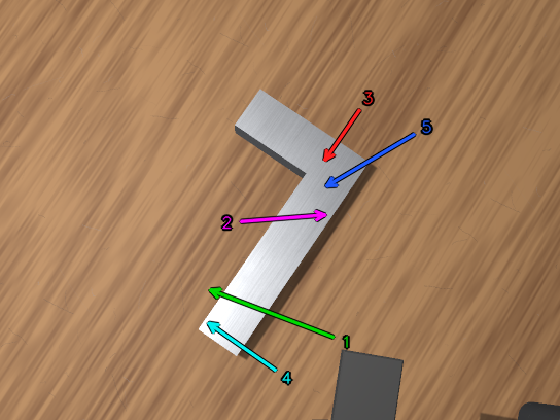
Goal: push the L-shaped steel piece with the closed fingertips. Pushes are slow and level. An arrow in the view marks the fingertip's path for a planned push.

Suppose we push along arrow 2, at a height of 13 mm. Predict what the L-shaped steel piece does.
It slides, and turns counterclockwise by about 25° (seen from above).
